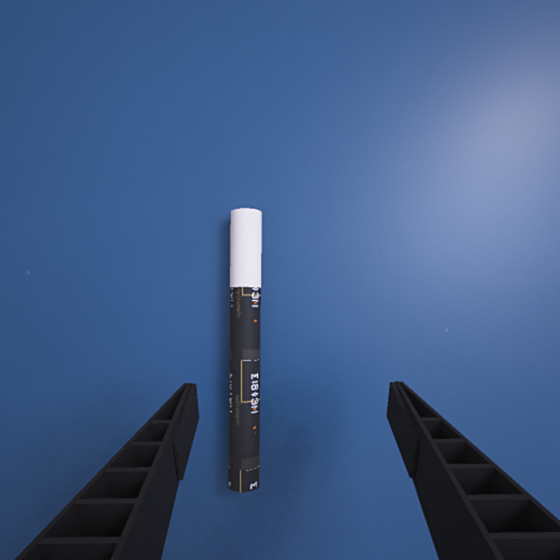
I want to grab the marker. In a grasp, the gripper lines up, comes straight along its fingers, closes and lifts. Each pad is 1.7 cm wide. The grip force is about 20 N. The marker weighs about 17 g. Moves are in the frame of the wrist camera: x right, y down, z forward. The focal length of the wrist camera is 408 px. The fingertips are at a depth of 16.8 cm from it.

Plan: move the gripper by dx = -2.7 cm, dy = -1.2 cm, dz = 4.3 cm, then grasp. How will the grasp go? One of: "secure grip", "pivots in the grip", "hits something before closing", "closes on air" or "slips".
secure grip

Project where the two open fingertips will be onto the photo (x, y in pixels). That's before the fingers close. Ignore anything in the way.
(162, 352) and (313, 351)

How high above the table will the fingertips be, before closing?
0.8 cm

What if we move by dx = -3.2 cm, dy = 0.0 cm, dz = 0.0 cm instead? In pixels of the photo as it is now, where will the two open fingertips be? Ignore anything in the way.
(120, 400) and (310, 398)

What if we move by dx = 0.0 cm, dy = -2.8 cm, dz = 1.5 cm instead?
(204, 327) and (378, 325)
